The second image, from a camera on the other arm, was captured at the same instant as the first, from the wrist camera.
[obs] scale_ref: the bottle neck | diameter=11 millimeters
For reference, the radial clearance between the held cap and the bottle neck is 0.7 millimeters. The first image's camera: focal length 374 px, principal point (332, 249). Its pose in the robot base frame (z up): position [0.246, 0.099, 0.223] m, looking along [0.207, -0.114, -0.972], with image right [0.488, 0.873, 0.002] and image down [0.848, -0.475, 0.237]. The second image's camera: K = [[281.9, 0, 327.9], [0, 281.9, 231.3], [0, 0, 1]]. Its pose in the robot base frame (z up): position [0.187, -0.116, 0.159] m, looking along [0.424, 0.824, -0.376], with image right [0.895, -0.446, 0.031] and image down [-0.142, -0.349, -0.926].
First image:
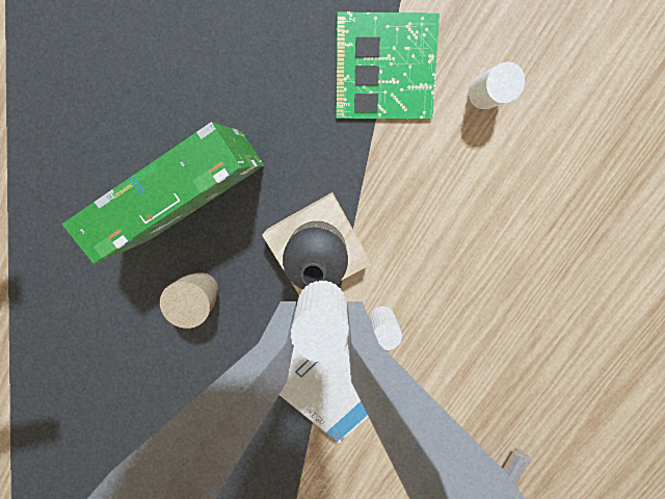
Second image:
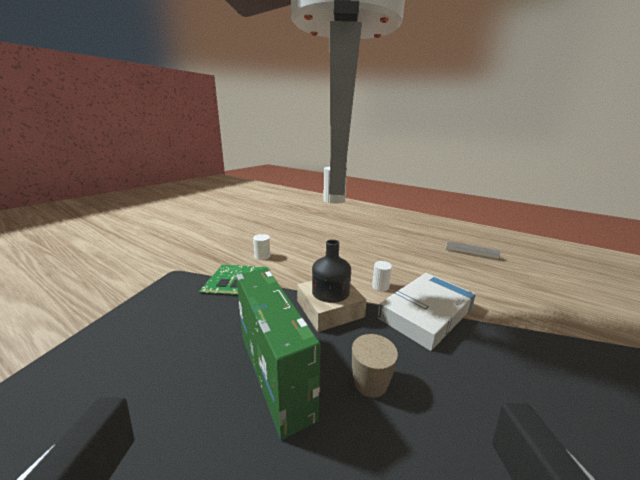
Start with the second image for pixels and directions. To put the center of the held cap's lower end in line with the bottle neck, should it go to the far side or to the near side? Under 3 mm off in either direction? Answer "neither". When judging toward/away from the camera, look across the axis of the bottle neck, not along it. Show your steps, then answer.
The second image: leading end at (334, 200), bottle neck at (332, 241)
The first image: leading end at (322, 303), bottle neck at (312, 275)
Let g be the gap along the axis, d the offset away from the second image's camera, and s the offset to the right in the second image
s ≈ 0.0 mm
In the second image it looks 32.2 mm out along the axis: 0.91 g + 0.41 d = 32.2
In the first image it looks 4.8 mm across the axis (right is positive): 0.98 d + 0.18 s = 4.8
Solving: g = 33.2 mm, d = 4.9 mm
So: Near side
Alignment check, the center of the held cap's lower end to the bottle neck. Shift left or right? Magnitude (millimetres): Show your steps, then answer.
Leading end at (334, 200), bottle neck at (332, 241)
Gap along the axis ≈ 33.1 mm
Pushed straight on, it lands at (333, 239)
Its miss has a component of 0.1 px right
Scale that way ≈ 1.22 px/mm
Offset = 0.1 / 1.22 = 0.1 mm
So: Left, 0.1 mm
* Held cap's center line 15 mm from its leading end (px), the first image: (321, 321)
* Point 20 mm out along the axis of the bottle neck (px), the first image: (310, 291)
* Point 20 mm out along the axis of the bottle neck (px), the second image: (333, 218)
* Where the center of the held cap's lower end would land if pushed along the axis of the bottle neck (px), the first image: (324, 275)
